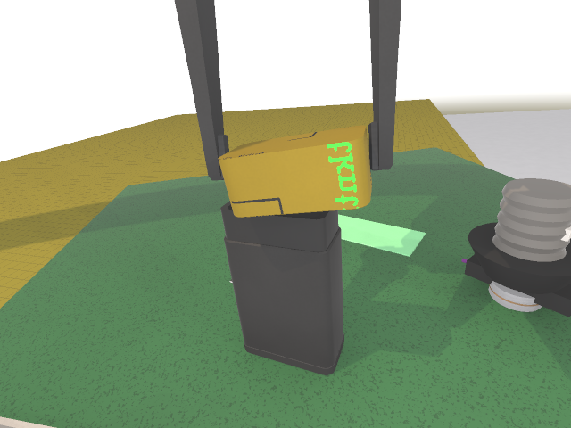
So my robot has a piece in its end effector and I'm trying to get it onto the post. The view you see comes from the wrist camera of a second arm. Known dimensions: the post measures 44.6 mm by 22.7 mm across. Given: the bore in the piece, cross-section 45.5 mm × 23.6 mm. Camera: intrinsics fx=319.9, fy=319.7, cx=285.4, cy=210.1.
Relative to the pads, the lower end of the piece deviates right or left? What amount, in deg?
Right, 6.1 degrees

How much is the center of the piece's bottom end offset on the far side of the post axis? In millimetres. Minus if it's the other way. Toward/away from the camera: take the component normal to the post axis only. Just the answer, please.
-11.9

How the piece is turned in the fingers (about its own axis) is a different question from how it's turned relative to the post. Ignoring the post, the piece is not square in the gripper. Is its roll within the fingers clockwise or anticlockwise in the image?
Clockwise

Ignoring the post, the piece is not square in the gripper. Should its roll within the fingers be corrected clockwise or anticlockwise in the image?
Anticlockwise

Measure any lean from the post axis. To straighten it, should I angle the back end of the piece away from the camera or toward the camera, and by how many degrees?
Toward the camera, 2.8 degrees

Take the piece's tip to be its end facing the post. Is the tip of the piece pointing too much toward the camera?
Yes

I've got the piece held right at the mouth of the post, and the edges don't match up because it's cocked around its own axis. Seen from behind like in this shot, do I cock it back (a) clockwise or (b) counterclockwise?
a
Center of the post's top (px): [278, 203]
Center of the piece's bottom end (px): [303, 199]
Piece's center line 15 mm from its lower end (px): [295, 159]
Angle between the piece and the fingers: 13.6 degrees
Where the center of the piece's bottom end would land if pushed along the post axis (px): [304, 212]
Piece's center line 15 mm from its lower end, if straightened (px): [300, 159]
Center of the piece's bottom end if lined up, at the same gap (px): [277, 190]
